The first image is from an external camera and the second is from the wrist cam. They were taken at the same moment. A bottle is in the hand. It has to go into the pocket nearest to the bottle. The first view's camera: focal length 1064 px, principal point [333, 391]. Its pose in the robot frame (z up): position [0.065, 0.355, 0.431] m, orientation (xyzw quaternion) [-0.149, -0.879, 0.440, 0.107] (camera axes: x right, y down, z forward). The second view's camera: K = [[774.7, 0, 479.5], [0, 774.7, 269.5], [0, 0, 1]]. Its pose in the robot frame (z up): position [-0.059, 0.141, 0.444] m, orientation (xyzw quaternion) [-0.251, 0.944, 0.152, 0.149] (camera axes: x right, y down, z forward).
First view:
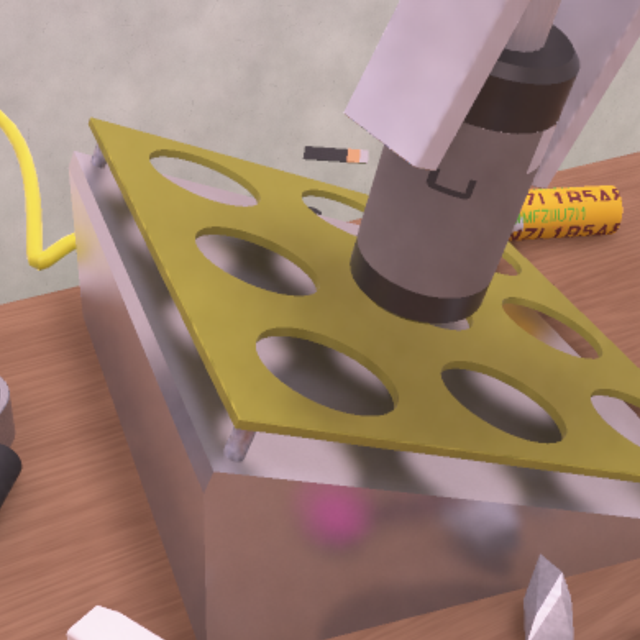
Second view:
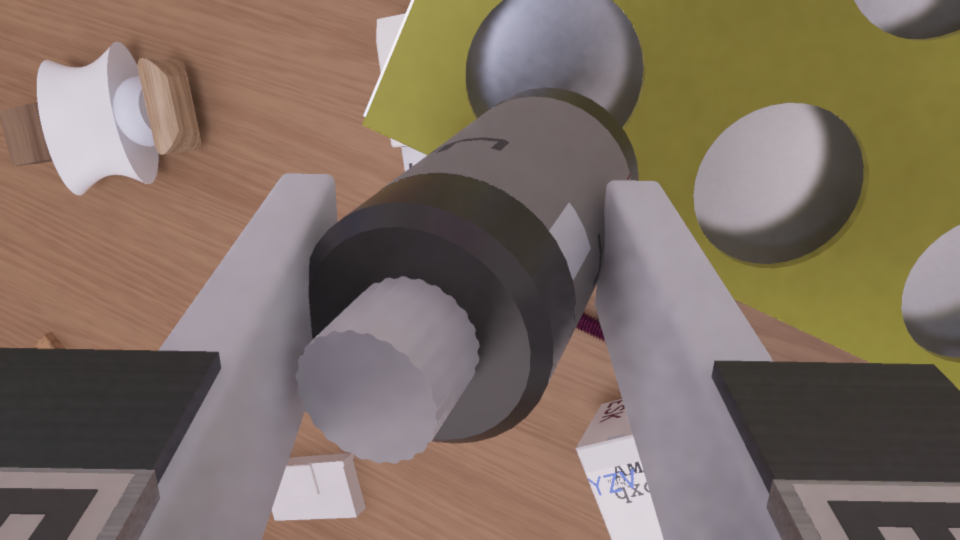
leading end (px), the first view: [414, 284]
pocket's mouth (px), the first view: [328, 369]
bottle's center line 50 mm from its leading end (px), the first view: [486, 82]
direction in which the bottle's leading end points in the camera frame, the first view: [-0.22, 0.70, 0.67]
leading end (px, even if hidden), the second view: [552, 172]
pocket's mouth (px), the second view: [554, 77]
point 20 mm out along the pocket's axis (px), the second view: [561, 94]
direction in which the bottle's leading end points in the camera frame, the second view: [0.33, -0.41, 0.85]
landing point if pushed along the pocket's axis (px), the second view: [544, 132]
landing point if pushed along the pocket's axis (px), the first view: [357, 398]

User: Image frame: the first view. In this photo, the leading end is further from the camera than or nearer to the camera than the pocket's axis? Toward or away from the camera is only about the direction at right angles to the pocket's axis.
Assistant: nearer

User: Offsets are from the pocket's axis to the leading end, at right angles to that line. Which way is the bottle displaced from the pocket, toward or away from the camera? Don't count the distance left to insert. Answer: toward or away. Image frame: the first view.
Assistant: toward

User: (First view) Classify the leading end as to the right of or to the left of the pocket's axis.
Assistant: right

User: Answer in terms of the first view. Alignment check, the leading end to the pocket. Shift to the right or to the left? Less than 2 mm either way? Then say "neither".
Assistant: left

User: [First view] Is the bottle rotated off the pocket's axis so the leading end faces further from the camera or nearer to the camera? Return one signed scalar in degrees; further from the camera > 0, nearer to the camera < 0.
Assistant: 17

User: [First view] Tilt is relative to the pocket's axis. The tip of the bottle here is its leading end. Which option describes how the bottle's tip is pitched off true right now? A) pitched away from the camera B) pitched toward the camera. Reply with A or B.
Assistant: A
